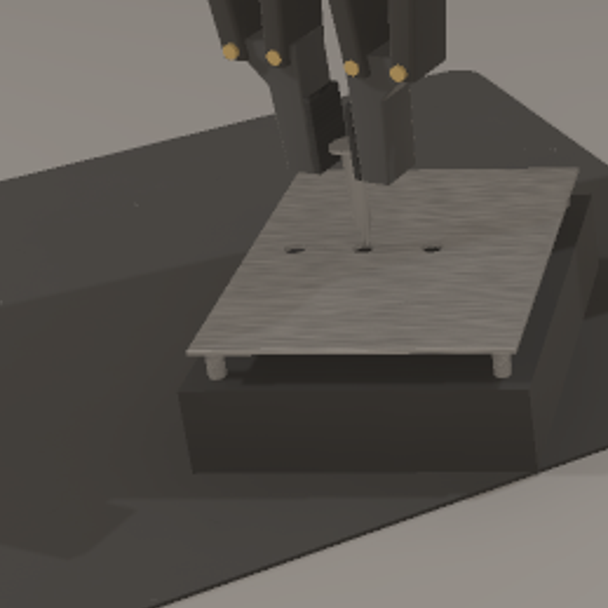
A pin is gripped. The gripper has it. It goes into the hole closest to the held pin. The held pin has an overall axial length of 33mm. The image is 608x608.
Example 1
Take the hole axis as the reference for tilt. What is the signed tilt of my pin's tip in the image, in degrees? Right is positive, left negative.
2°

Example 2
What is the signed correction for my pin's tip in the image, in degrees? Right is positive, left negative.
-2°

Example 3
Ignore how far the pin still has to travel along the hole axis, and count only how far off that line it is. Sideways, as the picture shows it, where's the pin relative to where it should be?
Too far right

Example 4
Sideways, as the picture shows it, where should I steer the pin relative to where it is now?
Further left

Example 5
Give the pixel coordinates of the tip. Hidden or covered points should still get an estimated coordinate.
(366, 244)

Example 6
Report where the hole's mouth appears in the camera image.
(363, 247)

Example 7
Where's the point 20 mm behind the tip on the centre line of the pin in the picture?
(356, 184)

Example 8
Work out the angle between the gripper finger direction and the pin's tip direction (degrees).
3

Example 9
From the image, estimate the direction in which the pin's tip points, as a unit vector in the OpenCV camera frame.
[0.06, 0.91, 0.42]

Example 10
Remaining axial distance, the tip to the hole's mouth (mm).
1.4 mm

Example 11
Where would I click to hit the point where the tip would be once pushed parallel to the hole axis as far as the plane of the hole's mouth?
(367, 248)
